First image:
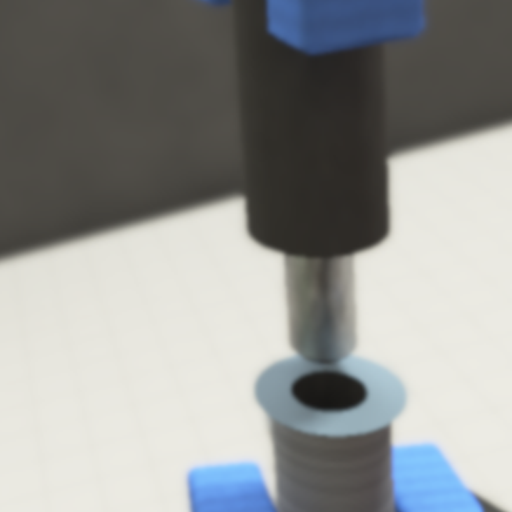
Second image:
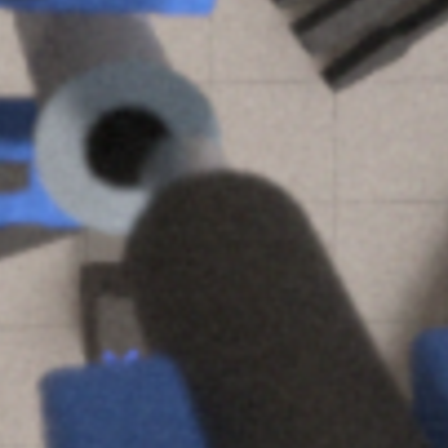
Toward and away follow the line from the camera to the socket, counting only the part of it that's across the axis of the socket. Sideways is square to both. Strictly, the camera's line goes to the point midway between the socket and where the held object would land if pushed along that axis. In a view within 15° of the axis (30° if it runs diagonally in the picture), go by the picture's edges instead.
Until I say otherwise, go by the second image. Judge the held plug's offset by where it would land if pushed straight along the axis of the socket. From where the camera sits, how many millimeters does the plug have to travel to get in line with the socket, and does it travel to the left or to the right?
3 mm, to the left
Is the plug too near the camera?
No
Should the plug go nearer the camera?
Yes
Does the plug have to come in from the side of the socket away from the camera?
Yes
